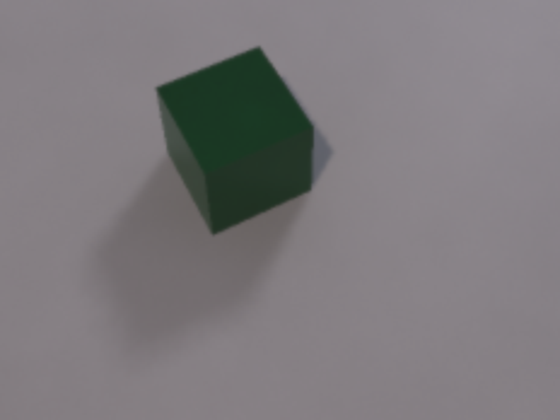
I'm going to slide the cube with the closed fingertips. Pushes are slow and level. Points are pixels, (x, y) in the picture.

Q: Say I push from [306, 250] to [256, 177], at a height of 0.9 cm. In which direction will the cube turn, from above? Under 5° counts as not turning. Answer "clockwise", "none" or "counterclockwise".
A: none
